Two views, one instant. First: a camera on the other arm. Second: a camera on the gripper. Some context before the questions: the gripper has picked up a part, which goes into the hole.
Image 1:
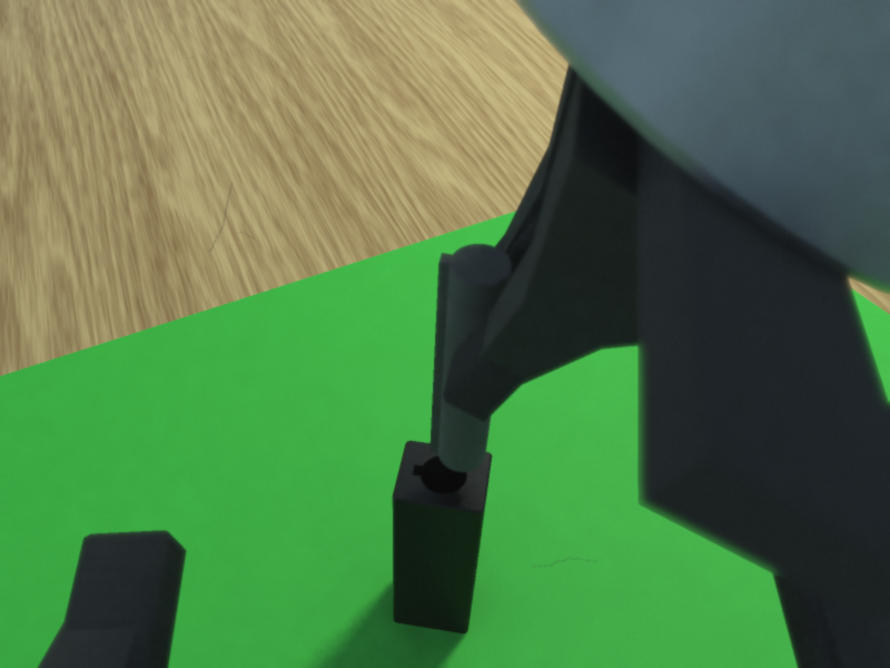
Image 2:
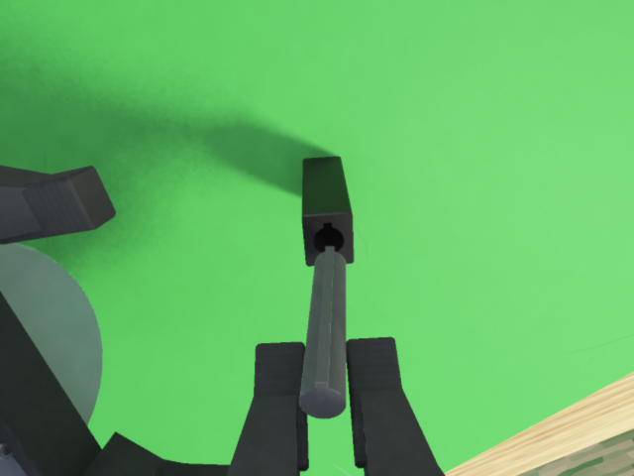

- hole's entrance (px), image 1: [443, 474]
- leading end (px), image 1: [461, 452]
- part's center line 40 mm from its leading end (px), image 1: [476, 305]
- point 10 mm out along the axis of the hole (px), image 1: [445, 442]
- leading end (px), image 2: [330, 263]
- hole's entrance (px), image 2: [328, 240]
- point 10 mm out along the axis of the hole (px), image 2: [330, 258]
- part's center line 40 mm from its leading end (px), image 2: [324, 369]
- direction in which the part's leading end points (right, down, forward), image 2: [0.05, -0.51, 0.86]
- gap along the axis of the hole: 0.008 m
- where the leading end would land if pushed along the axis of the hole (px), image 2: [329, 249]
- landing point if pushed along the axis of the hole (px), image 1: [459, 476]

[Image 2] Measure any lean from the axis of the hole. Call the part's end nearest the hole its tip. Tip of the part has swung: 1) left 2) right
2

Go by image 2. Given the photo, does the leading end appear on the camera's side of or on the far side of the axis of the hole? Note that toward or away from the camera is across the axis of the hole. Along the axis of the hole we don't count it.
far side

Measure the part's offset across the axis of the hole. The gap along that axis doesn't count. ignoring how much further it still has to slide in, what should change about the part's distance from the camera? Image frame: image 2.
make it closer

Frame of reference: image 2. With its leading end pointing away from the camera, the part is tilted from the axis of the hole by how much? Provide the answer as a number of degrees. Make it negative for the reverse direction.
-1

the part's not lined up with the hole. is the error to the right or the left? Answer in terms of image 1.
to the right

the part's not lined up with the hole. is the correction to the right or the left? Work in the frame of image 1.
to the left
